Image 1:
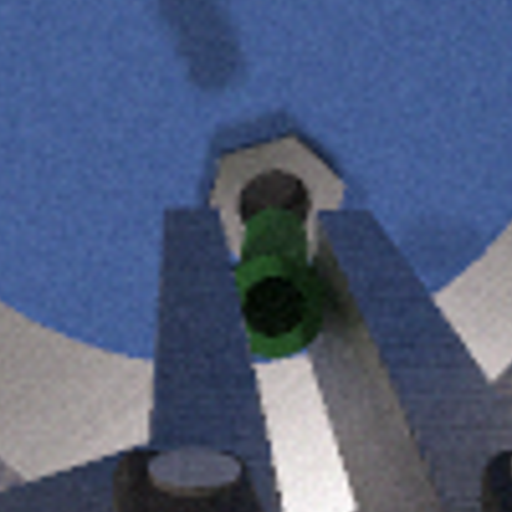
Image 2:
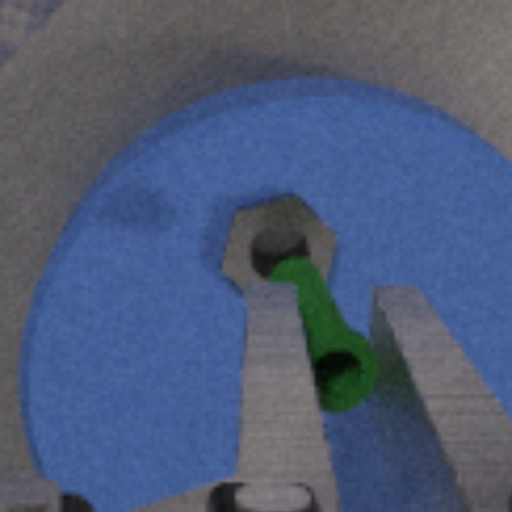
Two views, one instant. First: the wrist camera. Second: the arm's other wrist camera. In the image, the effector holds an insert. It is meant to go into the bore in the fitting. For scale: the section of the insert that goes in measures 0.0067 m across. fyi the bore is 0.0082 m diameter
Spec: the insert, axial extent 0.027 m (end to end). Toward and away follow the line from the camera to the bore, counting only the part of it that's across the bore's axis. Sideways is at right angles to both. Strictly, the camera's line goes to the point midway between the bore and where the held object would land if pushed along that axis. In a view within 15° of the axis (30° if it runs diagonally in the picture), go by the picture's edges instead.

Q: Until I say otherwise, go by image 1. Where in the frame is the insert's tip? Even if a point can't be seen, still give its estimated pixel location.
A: (275, 239)
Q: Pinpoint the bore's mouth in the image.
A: (274, 205)
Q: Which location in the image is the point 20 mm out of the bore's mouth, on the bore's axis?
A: (294, 255)
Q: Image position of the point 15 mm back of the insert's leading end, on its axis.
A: (274, 273)
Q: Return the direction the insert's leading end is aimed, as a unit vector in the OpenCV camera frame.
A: [0.12, -0.16, 0.98]
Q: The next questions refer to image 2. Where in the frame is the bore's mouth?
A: (279, 253)
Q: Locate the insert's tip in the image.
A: (294, 283)
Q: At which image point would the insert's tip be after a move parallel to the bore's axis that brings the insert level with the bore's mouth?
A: (288, 252)
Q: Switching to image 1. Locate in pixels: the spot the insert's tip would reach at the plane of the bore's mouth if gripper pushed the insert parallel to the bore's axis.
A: (263, 206)
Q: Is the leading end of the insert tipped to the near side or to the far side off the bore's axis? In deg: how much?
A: 5 degrees to the far side
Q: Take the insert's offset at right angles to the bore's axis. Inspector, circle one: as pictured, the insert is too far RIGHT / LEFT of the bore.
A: Left
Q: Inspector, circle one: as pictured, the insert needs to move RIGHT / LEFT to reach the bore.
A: Right
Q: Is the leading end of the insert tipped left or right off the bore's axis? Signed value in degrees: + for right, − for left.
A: 4
